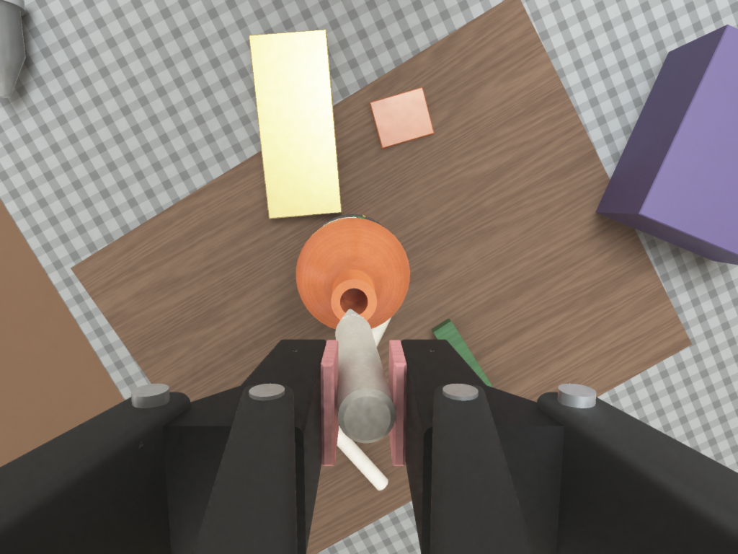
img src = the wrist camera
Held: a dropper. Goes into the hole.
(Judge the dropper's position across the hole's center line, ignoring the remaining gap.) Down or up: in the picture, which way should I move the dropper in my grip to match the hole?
down

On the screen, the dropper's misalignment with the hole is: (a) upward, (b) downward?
(a) upward

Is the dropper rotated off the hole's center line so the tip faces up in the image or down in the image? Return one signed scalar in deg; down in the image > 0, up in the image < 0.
0

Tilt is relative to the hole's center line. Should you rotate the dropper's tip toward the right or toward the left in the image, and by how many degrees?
Toward the right, 2°

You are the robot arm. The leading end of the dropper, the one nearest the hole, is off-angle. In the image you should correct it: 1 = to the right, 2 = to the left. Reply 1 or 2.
1

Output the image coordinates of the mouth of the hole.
(353, 302)

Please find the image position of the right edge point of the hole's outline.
(367, 301)

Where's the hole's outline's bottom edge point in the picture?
(354, 315)

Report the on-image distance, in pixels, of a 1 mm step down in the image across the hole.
2.7

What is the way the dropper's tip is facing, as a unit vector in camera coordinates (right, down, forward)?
[-0.06, -0.16, 0.99]

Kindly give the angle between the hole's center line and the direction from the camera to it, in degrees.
12°

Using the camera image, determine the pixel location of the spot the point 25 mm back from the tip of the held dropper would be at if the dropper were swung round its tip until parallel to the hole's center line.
(350, 331)

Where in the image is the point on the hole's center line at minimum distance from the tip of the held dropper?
(354, 314)

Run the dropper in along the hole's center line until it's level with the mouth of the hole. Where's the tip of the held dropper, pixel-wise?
(350, 300)
